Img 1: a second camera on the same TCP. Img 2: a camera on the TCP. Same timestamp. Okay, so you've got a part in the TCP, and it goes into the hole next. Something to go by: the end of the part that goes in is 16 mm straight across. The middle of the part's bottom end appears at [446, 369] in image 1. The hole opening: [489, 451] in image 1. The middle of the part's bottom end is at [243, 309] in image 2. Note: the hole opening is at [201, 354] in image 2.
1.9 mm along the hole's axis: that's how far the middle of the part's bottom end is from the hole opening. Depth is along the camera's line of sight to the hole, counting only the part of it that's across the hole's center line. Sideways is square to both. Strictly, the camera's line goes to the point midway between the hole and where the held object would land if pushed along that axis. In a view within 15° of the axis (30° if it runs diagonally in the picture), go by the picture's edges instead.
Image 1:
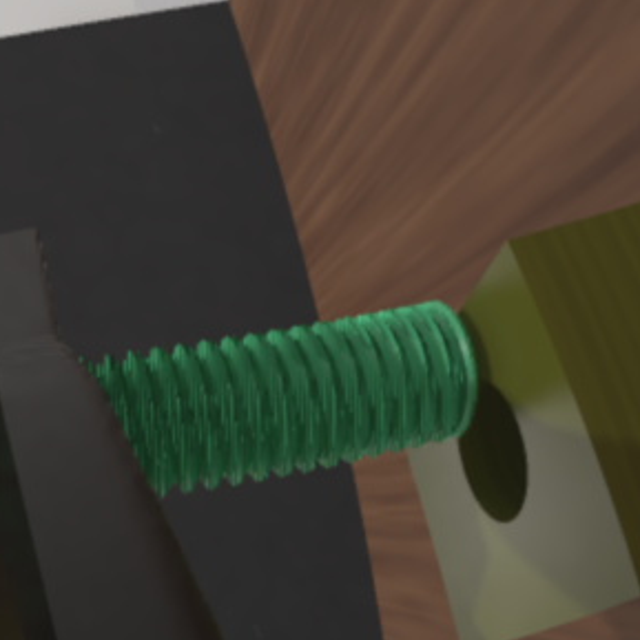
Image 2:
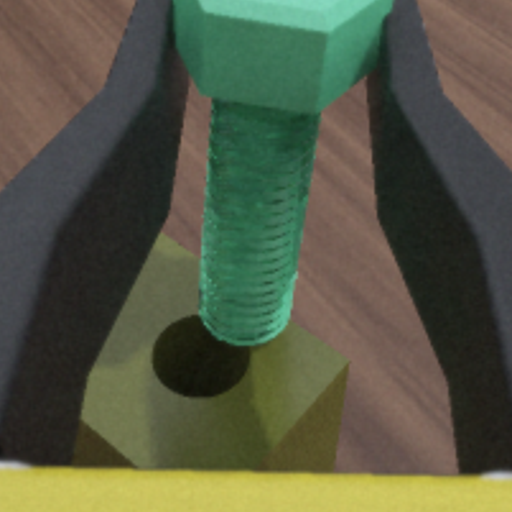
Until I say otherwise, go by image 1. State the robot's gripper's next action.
Tilt the part's rear end 3 degrees down in the image, pivoting on its leading end. Move the part 10.2 mm down in the image and 2.2 mm towards the camera. Then slide it straight in.
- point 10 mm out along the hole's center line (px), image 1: [407, 477]
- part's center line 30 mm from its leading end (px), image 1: [183, 418]
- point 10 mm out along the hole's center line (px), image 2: [200, 316]
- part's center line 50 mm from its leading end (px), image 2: [269, 78]
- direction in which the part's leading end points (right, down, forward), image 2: [-0.10, 0.78, 0.62]
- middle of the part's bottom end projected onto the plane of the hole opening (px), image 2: [243, 316]
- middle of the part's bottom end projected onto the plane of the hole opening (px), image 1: [460, 364]
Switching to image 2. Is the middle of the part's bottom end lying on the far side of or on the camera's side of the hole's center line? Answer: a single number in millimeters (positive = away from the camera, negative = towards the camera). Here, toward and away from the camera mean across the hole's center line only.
7.6
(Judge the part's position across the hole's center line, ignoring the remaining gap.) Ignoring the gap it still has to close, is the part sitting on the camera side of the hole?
No
